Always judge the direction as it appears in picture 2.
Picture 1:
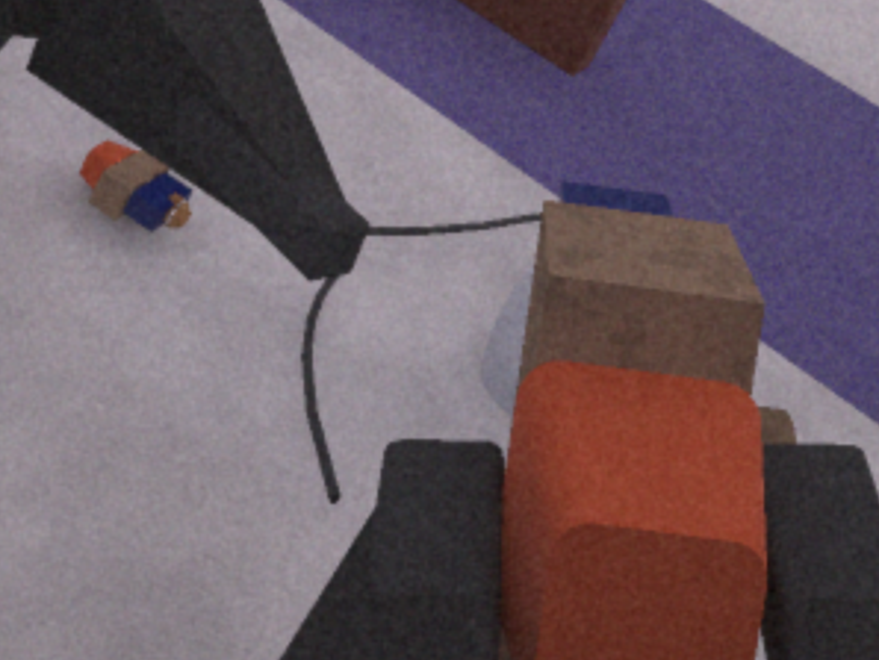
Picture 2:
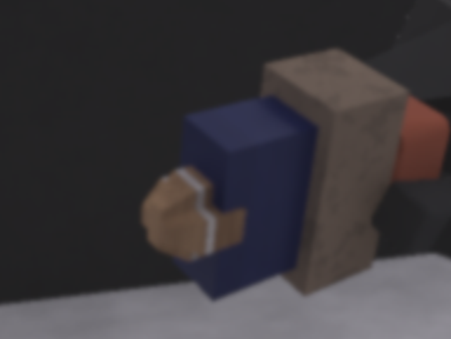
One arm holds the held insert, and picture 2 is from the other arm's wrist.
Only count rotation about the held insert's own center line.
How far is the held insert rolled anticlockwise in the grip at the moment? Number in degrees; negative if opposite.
8

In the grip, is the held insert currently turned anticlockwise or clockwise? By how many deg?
anticlockwise, 8°
